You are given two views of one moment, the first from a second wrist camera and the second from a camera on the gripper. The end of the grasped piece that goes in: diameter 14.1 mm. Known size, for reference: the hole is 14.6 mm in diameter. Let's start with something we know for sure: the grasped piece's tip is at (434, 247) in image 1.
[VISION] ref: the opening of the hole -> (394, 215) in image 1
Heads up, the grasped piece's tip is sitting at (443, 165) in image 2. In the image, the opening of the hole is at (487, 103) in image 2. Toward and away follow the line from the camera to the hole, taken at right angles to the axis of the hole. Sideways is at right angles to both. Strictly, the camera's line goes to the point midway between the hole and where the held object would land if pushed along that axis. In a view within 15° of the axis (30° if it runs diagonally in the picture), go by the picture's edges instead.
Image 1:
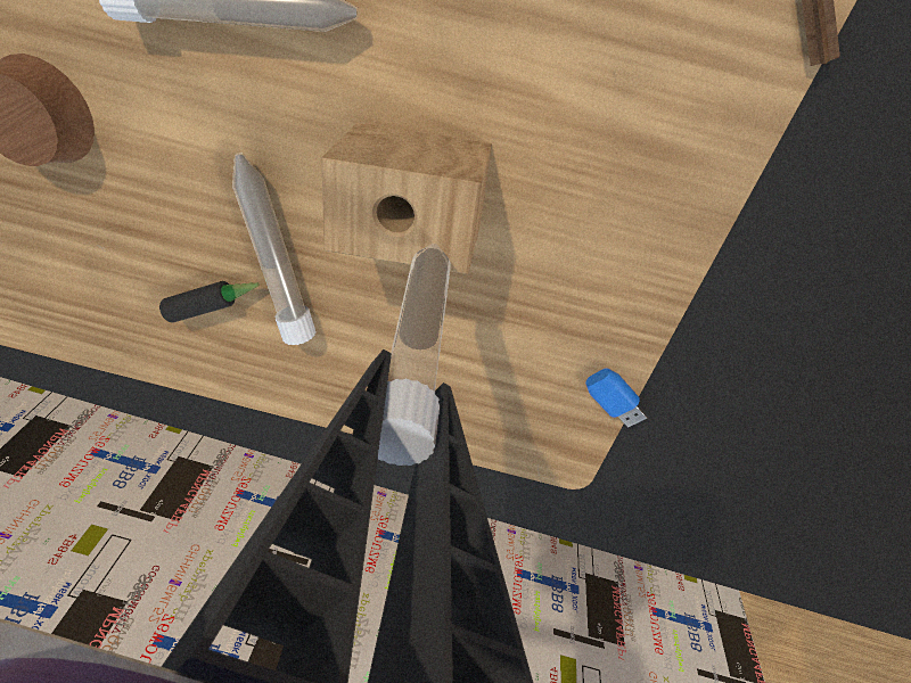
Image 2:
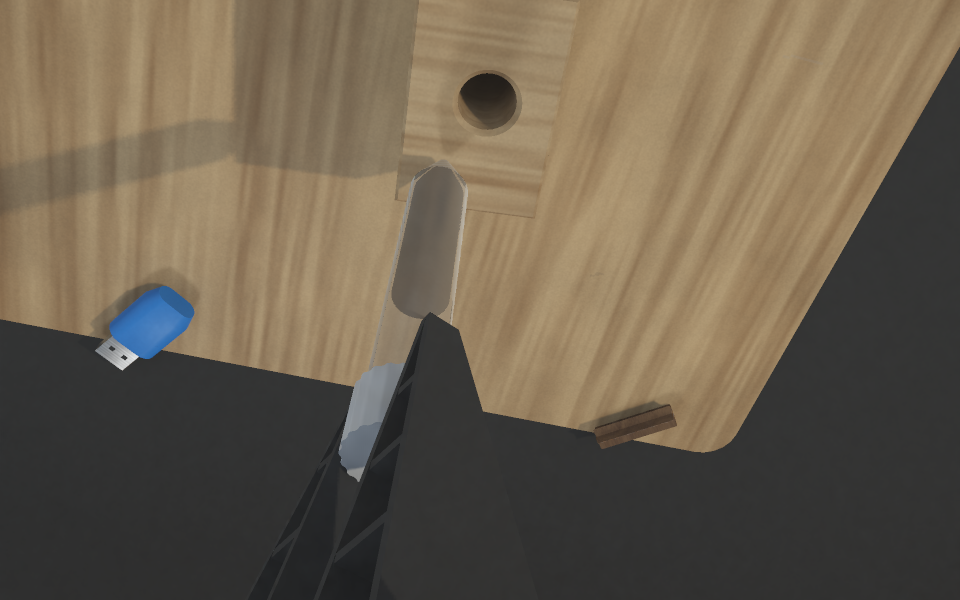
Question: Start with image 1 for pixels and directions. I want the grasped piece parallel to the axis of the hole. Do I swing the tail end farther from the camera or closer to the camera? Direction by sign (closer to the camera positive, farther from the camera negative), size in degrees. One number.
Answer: +1.1
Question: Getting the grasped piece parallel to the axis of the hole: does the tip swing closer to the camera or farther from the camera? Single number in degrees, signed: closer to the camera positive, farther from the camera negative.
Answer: -1.1
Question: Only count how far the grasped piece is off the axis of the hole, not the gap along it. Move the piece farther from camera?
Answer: No
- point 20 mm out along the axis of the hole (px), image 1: (381, 238)
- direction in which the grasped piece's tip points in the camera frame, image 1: [0.06, -0.62, 0.78]
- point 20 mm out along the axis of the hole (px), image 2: (488, 137)
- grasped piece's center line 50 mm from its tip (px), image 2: (422, 286)
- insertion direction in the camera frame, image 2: [-0.01, -0.56, 0.83]
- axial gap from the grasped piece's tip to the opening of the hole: 3 mm
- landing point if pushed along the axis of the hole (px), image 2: (443, 159)
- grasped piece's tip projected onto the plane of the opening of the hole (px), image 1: (435, 243)
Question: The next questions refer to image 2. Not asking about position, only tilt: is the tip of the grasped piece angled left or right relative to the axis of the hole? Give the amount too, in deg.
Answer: right, 3.4°
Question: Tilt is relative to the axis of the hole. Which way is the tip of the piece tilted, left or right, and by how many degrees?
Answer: Right, 3.4 degrees
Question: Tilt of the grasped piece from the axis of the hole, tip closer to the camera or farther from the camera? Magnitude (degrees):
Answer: closer, 4.4°
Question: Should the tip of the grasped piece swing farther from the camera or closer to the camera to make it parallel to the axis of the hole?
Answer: farther
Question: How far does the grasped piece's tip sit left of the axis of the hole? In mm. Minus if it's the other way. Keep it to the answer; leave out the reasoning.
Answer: +11
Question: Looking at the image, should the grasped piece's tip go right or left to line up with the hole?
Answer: right
